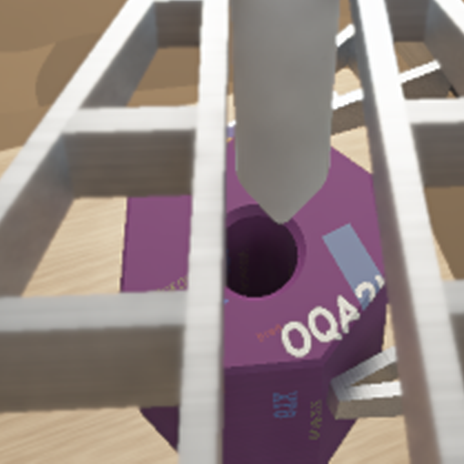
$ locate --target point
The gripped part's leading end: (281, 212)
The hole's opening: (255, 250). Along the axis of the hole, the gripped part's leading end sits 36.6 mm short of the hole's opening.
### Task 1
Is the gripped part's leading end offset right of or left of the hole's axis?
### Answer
right
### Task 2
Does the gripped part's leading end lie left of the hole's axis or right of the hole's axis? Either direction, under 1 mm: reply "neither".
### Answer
right
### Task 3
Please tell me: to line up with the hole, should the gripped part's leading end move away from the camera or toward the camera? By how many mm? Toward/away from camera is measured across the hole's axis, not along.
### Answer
away, 15.0 mm
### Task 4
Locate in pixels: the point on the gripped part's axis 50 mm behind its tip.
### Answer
(285, 24)
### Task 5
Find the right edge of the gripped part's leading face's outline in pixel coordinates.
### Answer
(292, 212)
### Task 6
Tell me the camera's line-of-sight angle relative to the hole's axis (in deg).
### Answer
31 degrees
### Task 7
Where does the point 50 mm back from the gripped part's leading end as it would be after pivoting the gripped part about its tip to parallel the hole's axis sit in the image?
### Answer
(280, 21)
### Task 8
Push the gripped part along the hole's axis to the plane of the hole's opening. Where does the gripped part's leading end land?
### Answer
(281, 317)
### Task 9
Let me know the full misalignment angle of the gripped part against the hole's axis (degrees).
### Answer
1 degree
